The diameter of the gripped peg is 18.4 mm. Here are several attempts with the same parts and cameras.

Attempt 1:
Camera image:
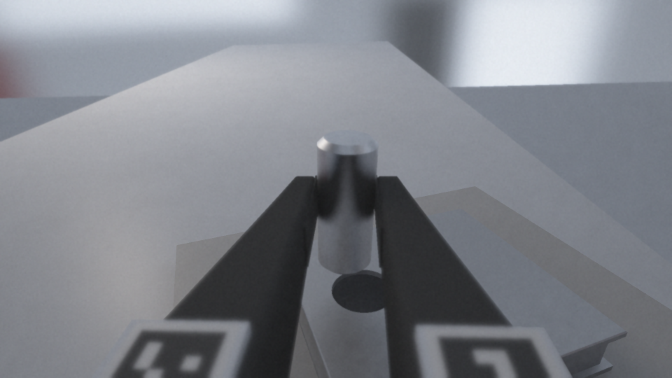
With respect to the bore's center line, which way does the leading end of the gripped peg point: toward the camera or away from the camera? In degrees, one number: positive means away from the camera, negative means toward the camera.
0
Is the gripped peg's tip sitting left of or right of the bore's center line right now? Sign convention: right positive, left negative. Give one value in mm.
-6.6
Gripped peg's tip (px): (344, 261)
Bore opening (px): (363, 289)
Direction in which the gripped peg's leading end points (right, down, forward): [-0.01, 0.90, 0.44]
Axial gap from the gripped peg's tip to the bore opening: 13.4 mm

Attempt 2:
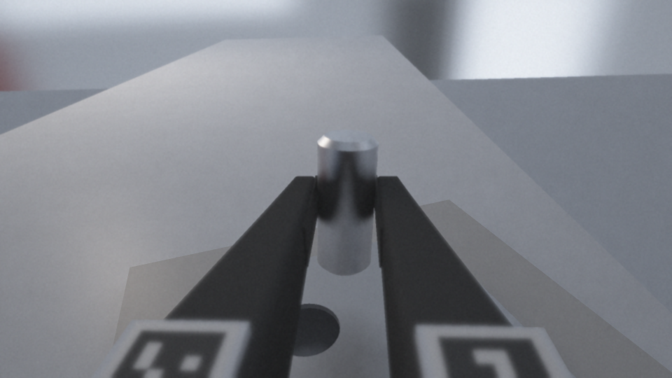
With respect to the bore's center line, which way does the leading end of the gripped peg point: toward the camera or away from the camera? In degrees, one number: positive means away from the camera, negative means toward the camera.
-5
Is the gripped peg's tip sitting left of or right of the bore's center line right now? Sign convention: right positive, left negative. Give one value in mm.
13.9
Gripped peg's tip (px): (343, 263)
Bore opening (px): (306, 328)
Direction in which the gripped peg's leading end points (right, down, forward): [-0.02, 0.92, 0.39]
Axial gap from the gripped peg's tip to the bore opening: 19.2 mm

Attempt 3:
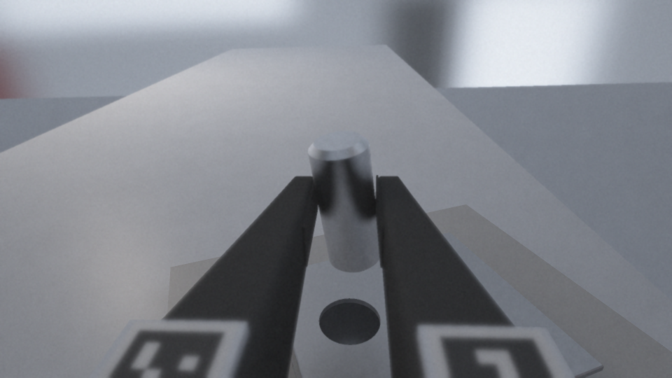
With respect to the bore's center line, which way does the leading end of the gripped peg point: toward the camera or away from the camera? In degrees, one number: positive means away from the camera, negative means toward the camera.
4
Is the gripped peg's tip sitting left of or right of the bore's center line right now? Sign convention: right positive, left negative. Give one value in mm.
2.3
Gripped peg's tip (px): (355, 258)
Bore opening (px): (349, 319)
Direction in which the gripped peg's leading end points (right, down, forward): [0.14, 0.86, 0.49]
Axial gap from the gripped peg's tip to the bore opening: 26.0 mm

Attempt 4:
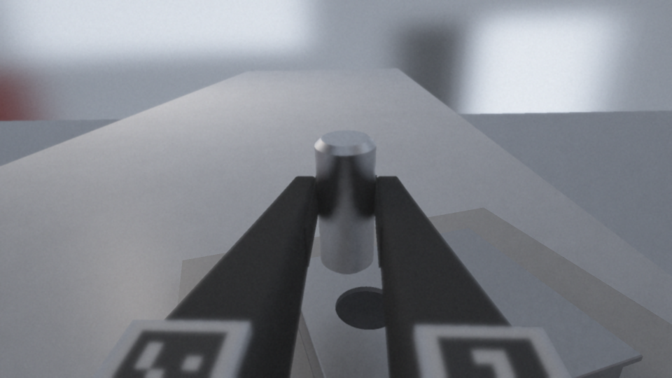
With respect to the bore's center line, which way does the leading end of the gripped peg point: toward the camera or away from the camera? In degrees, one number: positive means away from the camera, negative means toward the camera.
4
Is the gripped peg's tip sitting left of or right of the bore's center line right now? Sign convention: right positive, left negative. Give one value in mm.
-7.1
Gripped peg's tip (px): (347, 261)
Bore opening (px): (367, 306)
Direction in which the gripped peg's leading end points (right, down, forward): [0.03, 0.89, 0.45]
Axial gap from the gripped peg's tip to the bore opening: 17.3 mm
